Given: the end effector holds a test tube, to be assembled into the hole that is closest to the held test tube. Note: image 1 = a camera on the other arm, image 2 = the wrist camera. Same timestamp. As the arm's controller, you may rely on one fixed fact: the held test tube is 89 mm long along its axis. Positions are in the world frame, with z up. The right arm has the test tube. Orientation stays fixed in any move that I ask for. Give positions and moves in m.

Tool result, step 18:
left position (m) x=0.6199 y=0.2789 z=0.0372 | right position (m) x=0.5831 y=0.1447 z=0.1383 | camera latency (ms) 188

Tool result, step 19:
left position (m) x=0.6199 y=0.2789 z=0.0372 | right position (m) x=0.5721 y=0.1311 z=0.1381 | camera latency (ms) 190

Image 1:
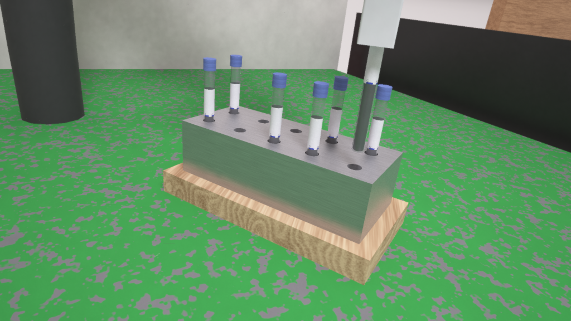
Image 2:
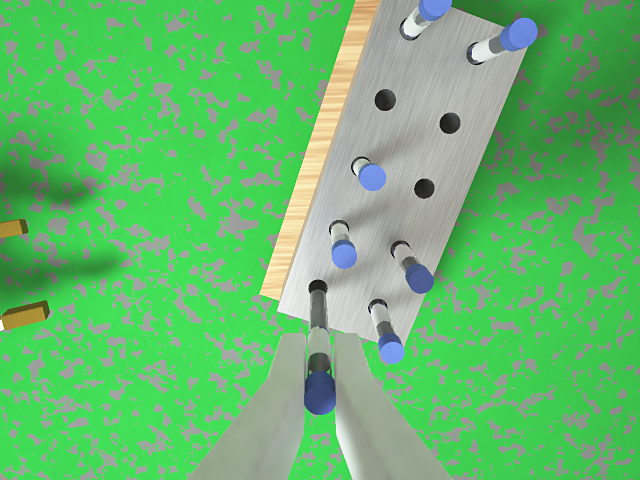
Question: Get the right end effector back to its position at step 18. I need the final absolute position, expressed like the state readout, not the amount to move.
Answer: x=0.5831 y=0.1447 z=0.1383
